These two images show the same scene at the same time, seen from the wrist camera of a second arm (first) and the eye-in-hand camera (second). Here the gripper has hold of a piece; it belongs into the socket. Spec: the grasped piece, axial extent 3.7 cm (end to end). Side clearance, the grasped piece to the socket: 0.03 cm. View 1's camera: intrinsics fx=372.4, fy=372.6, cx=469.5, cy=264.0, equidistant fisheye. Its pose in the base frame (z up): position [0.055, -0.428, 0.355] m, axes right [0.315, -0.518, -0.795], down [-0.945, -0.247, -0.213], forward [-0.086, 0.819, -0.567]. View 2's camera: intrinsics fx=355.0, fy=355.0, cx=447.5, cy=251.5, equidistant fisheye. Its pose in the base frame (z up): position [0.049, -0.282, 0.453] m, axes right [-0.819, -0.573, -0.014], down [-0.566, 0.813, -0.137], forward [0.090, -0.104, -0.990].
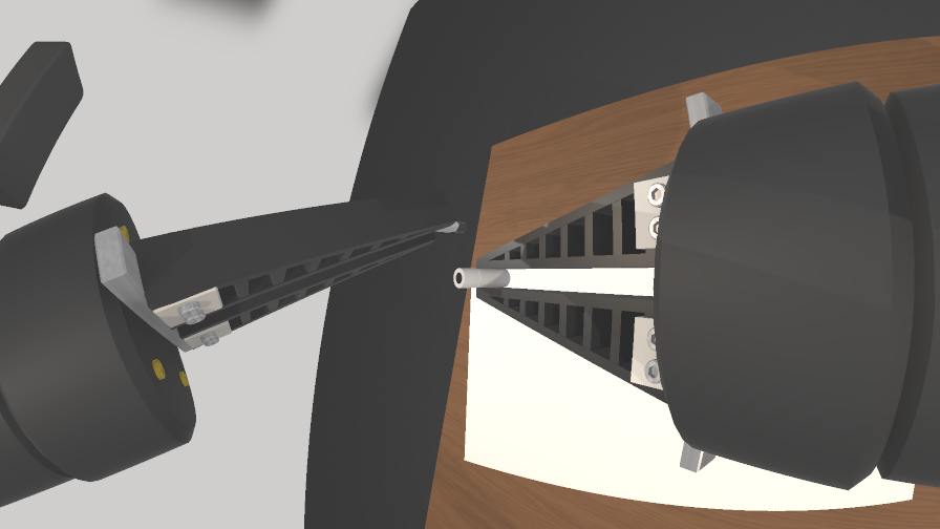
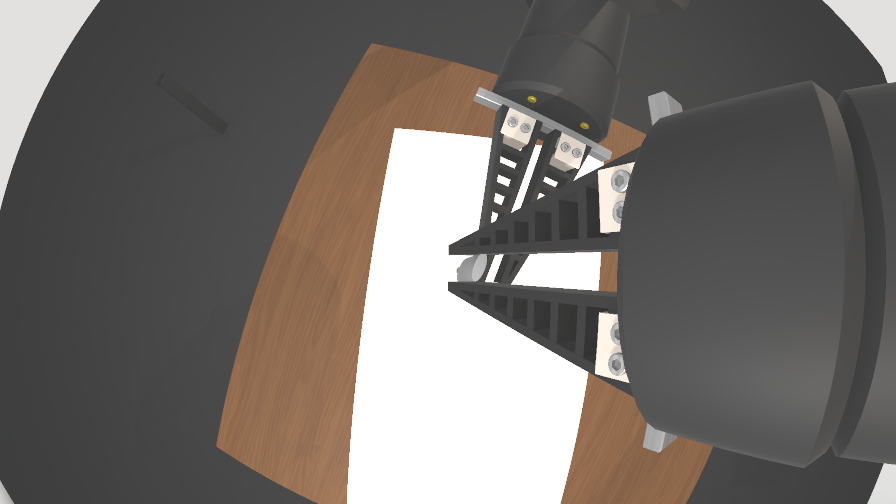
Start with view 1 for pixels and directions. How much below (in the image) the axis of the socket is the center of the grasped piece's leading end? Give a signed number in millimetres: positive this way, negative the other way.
-21.0
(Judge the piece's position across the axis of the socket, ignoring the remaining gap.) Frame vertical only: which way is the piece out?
Toward the top
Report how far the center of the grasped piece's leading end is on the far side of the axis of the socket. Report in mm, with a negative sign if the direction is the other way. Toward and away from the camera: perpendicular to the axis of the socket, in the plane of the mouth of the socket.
-1.8
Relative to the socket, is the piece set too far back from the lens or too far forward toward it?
Too far forward toward the lens, 1.8 mm.
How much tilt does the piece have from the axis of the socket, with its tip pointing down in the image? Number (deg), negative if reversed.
-0.1
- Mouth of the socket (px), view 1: (458, 278)
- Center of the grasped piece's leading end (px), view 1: (463, 227)
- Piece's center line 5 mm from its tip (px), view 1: (453, 226)
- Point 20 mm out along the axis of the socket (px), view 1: (416, 277)
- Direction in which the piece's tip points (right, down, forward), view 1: [0.79, 0.02, 0.61]
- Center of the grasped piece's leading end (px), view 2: (460, 271)
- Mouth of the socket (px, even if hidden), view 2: (495, 290)
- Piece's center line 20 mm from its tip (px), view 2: (469, 268)
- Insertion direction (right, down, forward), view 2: [-0.16, 0.06, 0.98]
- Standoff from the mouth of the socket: 0.2 mm
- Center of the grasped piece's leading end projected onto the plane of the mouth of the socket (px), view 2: (460, 271)
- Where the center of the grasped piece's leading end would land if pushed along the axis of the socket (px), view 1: (463, 227)
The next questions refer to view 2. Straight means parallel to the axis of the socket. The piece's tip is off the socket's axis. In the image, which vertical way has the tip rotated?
Down
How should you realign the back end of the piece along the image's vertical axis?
Tilt it down
